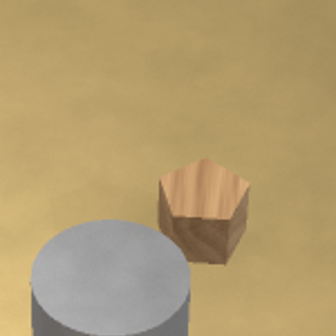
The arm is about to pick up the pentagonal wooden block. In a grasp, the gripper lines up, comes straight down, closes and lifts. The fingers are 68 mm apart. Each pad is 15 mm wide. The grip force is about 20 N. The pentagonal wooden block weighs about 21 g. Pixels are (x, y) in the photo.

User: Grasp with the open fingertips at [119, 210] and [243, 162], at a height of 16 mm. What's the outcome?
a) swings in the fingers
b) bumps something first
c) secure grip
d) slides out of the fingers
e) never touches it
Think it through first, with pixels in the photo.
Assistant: Way in: clear.
The fingers overlap it by 14 mm from their tips.
Width at the pads: 29 mm
Once gripped, the pads press on it about 20° from head-on.
Weight: about 21 g
Center of mass: [202, 213], 16 mm horizontally from the middle of where it's gripped
The pads can hold that.
Answer: c
